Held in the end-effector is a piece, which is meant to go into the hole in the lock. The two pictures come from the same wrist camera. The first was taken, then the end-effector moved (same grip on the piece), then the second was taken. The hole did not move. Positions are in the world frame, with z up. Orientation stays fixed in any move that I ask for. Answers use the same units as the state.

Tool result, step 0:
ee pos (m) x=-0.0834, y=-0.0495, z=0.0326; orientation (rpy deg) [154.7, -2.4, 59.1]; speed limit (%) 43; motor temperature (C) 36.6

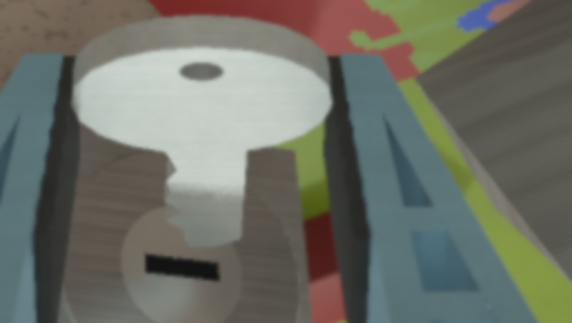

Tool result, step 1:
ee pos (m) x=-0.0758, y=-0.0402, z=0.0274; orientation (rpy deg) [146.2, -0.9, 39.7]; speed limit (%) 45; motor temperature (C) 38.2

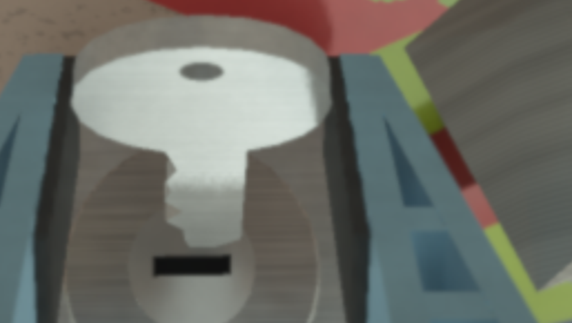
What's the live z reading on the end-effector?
0.0274 m
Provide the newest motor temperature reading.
38.2 C
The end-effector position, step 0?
x=-0.0834, y=-0.0495, z=0.0326
